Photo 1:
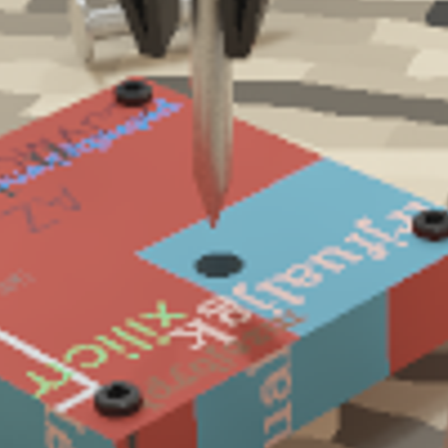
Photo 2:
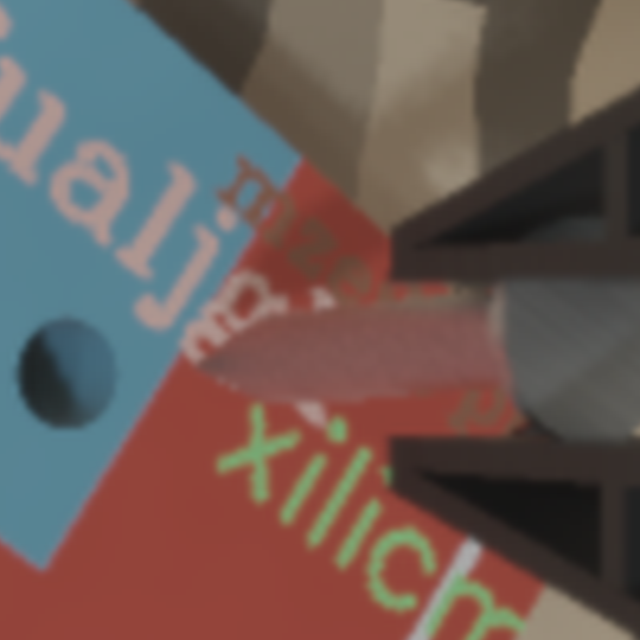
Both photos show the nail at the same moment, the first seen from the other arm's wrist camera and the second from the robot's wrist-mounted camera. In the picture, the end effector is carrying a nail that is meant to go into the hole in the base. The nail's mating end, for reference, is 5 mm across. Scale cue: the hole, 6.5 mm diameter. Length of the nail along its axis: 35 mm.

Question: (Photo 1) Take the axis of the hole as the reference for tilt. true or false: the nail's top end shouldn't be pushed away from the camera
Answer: false

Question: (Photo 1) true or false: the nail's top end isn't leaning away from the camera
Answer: true

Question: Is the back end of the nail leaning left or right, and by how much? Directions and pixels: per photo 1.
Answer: Right, 2°

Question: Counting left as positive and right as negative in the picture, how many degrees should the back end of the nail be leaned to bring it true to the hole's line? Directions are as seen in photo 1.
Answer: 2°

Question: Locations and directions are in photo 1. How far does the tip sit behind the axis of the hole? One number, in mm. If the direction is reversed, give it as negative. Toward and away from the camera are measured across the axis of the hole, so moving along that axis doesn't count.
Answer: -4.2

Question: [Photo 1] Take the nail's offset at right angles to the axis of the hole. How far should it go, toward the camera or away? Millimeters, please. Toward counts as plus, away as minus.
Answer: -4.2 mm
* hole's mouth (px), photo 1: (218, 265)
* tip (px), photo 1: (213, 226)
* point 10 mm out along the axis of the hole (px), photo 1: (215, 197)
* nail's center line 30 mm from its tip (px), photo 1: (211, 10)
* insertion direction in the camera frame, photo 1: [0.03, 0.85, 0.52]
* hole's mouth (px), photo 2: (67, 374)
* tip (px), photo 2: (201, 366)
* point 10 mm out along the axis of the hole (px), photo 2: (153, 373)
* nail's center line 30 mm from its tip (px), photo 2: (524, 336)
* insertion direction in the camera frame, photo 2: [-0.60, 0.00, 0.80]
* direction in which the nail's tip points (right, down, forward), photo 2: [-0.62, 0.04, 0.78]
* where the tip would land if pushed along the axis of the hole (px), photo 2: (130, 367)
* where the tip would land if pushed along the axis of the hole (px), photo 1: (216, 281)
